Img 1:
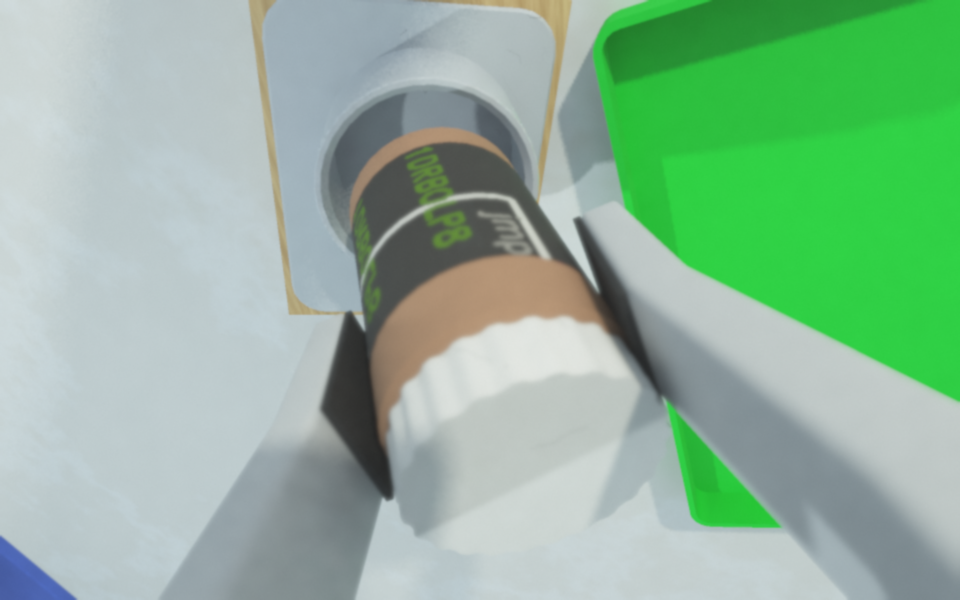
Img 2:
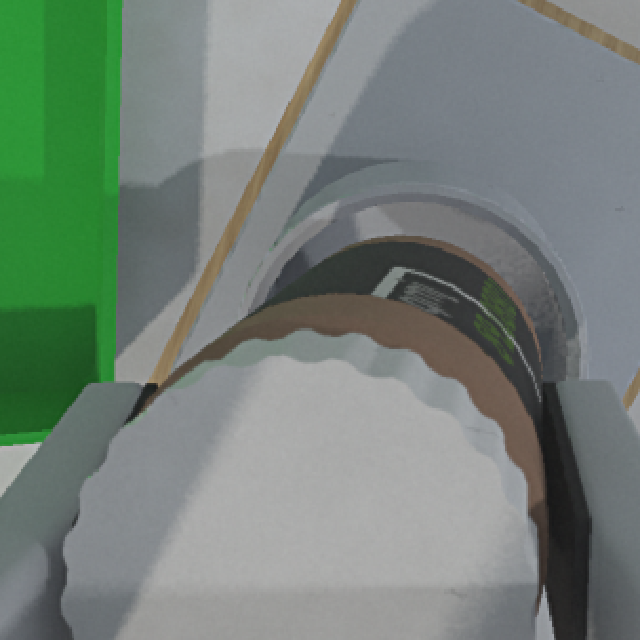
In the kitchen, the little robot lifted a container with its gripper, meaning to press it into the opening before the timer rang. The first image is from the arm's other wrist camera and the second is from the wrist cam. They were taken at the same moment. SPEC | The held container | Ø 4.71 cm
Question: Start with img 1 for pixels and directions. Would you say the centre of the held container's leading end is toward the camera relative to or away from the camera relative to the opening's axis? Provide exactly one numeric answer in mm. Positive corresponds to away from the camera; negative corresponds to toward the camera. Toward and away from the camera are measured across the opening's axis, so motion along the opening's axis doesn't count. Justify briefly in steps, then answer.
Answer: Img 1: leading end at (435, 207), opening at (428, 193)
Img 2: leading end at (404, 370), opening at (411, 360)
Let g be the gap along the axis, d the offset away from img 1's camera, and s the offset to the right in img 1
s ≈ 1.4 mm
In img 1 it looks 4.2 mm out along the axis: 0.43 g + 0.9 d - 0.01 s = 4.2
In img 2 it looks 1.7 mm out along the axis: 0.29 g - 0.91 d - 0.29 s = 1.7
Solving: g = 8.8 mm, d = 0.5 mm
Answer: +0.5

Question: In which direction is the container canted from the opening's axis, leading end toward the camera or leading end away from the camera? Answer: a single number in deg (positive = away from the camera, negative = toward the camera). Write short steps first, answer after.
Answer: If it were straight, the container would be seen about 27° from end-on
It's seen about 30° from end-on
Its back end leans 30 - 27 = 3° away from the camera, so its leading end points toward the camera
Answer: -3

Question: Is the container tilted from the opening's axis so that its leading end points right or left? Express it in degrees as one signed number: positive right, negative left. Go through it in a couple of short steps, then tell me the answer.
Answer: Leading end at (435, 207)
50 mm back along its center line: (479, 321)
If it were straight, that would be at (450, 319)
The difference has a component of 28.6 px right
At about 4.81 px/mm, that's 28.6 / 4.81 = 5.9 mm
Its back end leans asin(5.9 / 50) = 7° that way, so its leading end points left
Answer: -7

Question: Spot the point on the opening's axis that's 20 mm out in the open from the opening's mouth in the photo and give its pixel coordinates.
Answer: (432, 226)

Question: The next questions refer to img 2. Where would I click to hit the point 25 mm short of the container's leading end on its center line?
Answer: (385, 409)

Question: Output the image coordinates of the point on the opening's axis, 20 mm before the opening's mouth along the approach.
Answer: (411, 397)

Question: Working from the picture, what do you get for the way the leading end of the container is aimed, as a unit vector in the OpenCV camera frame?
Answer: [0.07, -0.02, 1.00]

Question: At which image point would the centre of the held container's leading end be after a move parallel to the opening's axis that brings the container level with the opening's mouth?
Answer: (405, 355)

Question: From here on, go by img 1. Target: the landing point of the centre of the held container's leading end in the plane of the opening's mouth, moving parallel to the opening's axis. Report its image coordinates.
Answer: (434, 194)
